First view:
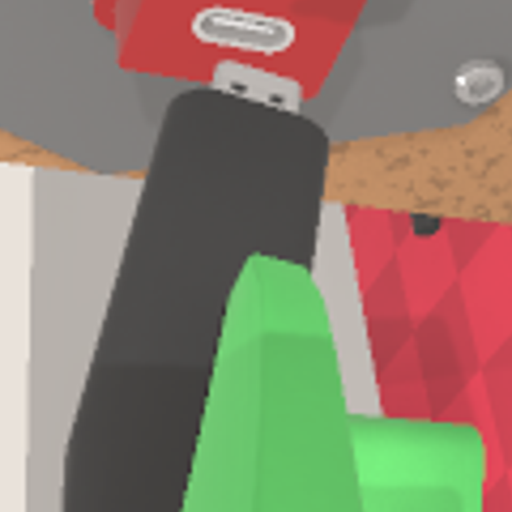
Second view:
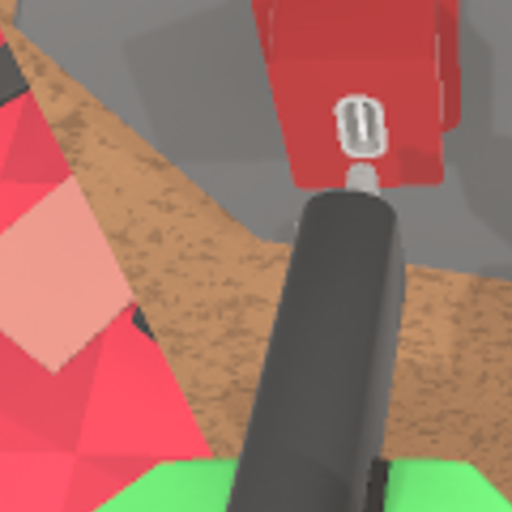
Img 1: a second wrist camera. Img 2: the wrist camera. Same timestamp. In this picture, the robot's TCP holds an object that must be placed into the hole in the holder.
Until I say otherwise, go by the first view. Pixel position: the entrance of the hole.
[244, 30]
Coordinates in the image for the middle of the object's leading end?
[259, 78]
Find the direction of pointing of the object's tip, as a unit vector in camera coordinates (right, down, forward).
[0.00, -0.66, 0.76]
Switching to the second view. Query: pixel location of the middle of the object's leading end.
[366, 194]
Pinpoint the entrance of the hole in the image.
[361, 128]
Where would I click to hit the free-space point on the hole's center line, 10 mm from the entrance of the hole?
[359, 216]
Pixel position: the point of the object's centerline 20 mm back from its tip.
[333, 360]
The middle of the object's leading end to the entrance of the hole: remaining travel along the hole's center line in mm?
8 mm
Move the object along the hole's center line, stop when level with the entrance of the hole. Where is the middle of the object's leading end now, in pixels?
[368, 129]
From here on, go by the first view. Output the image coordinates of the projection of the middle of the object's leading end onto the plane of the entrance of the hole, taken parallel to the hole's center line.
[249, 26]
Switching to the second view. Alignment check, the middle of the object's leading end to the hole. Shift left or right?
Left
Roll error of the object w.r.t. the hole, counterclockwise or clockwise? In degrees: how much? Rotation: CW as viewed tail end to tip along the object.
3.2° counterclockwise
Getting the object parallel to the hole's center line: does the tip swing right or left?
Left
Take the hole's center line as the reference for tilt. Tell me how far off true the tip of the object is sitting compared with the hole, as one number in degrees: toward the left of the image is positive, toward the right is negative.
-6.7°
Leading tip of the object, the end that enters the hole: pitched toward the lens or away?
Away
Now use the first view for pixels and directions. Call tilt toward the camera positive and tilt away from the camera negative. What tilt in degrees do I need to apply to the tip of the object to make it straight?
+2.2°
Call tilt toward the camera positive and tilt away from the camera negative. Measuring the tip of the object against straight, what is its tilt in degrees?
-2.2°
